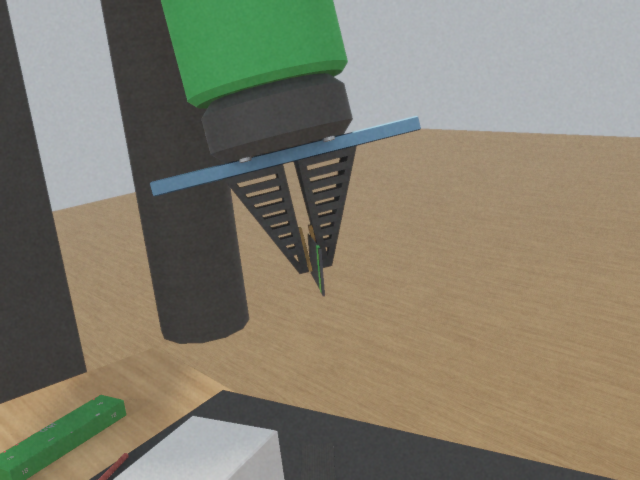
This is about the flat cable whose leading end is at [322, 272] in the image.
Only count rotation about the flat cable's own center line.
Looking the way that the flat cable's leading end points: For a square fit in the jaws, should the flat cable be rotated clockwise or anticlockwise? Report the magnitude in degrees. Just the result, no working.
9° clockwise
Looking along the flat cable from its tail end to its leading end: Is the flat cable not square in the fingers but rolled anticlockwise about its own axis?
Yes
